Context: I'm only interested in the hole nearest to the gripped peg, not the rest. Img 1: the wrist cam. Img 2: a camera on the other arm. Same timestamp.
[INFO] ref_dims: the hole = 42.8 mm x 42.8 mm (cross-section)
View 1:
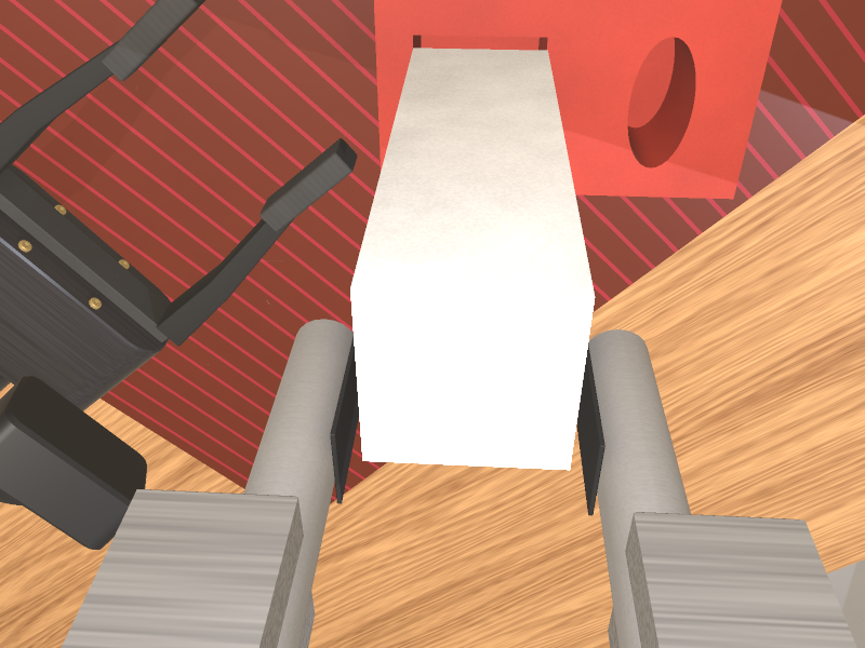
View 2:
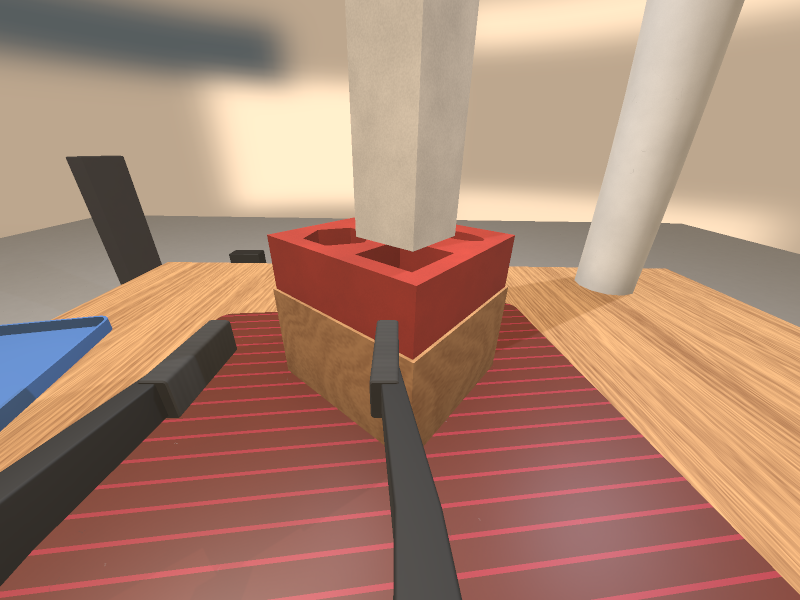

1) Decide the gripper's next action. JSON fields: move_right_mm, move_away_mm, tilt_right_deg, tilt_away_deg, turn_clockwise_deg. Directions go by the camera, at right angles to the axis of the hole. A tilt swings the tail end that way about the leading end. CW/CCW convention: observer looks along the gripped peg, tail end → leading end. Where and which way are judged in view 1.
{"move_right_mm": -0.2, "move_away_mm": -0.1, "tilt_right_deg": 0, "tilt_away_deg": 0, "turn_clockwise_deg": 0}
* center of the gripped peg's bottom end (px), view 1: (478, 114)
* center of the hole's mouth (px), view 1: (477, 101)
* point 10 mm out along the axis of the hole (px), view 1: (477, 112)
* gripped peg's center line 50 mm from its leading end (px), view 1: (475, 181)
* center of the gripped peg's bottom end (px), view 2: (406, 236)
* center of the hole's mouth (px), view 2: (405, 253)
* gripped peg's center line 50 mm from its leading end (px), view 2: (409, 140)
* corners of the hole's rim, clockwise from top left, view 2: (354, 254), (400, 240), (454, 253), (412, 272)
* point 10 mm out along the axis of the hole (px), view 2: (405, 237)
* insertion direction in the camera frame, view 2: [-0.02, 0.90, 0.44]
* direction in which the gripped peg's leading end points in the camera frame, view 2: [-0.01, 0.90, 0.45]
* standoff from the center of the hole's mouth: 10.8 mm
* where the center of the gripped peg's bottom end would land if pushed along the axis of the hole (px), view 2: (405, 253)
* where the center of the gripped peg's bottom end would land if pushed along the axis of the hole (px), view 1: (478, 102)
